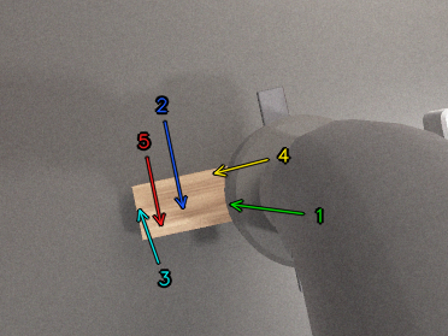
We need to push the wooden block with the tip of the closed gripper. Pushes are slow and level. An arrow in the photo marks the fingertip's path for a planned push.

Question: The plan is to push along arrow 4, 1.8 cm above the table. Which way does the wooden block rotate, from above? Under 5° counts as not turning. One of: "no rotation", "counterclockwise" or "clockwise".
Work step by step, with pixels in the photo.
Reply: The push goes from [267, 159] to [215, 173].
In the photo, it goes mostly left.
The center of mass is at [192, 200].
The push's line passes above the center of mass.
Pushing left, above the center of mass, turns it counterclockwise.
Answer: counterclockwise
